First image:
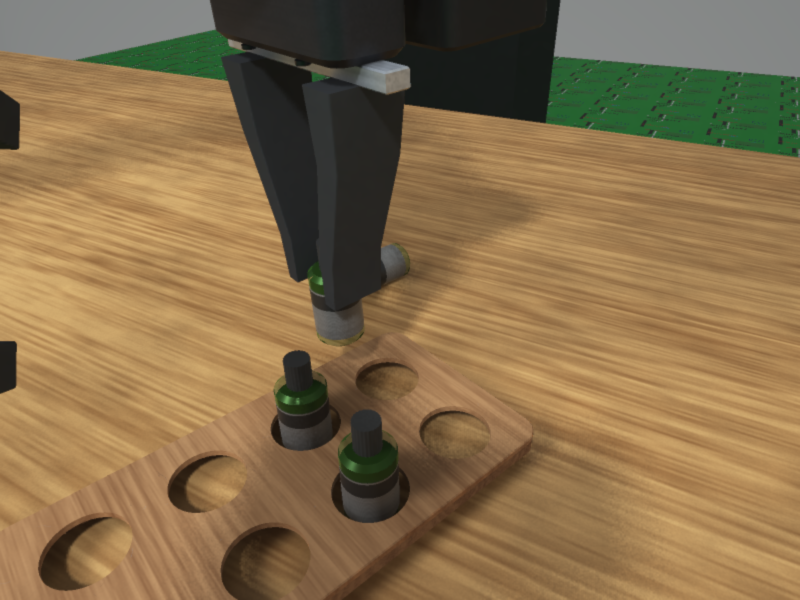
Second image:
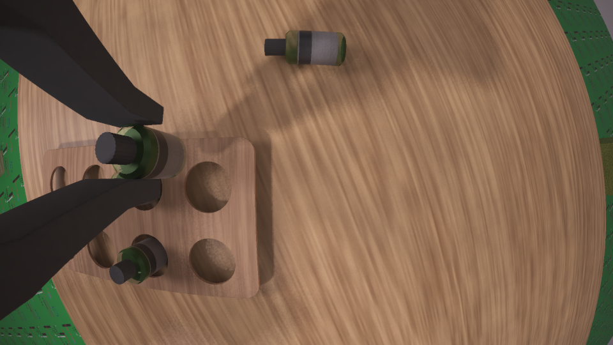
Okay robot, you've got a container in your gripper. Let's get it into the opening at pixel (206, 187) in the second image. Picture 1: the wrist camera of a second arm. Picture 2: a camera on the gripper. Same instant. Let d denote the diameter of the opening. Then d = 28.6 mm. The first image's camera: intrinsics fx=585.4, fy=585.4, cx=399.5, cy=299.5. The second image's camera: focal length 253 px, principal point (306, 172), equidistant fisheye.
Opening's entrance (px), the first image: (386, 378)
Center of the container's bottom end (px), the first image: (341, 334)
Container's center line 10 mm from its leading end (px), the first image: (338, 315)
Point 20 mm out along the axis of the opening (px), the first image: (385, 342)
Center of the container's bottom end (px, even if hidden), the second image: (169, 156)
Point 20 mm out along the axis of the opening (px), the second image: (193, 189)
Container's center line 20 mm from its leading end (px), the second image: (147, 153)
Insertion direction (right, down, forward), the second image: [-0.06, 0.01, 1.00]
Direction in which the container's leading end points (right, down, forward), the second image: [-0.02, 0.01, 1.00]
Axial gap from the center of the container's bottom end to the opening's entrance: 21.7 mm
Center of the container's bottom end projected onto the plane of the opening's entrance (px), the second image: (187, 159)
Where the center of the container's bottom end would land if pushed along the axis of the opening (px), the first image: (344, 372)
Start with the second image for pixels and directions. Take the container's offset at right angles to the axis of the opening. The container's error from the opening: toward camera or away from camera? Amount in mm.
Away from camera, 12.2 mm.
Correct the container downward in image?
Yes
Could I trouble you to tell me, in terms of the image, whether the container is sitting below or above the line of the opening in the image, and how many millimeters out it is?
Above, 15.5 mm
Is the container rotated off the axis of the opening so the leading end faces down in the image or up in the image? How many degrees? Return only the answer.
0°
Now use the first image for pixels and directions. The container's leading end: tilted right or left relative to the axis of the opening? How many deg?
Right, 2°
